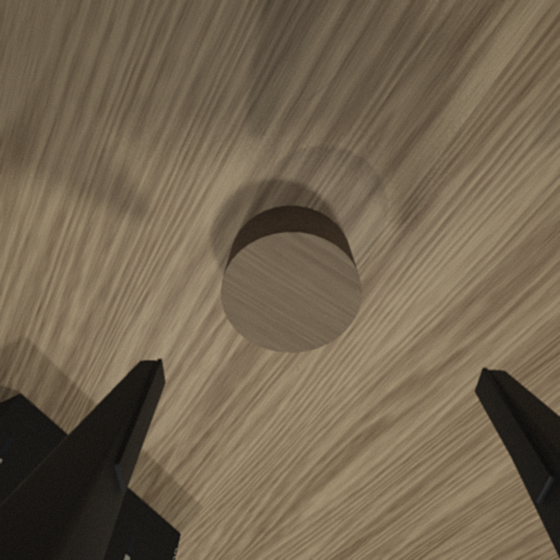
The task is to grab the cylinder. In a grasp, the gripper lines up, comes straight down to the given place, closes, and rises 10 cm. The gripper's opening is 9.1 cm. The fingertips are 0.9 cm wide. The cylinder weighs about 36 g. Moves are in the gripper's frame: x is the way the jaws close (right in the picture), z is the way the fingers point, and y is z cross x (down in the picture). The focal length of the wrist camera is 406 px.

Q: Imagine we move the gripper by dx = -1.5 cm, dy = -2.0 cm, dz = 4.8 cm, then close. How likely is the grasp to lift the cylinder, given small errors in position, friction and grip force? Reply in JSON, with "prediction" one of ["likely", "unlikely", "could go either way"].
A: {"prediction": "could go either way"}

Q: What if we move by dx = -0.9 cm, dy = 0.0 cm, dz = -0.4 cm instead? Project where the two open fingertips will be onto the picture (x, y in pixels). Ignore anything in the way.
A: [128, 378] and [450, 387]

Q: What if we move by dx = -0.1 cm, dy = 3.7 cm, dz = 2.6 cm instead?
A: [190, 398] and [424, 404]

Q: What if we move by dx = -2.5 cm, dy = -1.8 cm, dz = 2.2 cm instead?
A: [97, 278] and [386, 286]
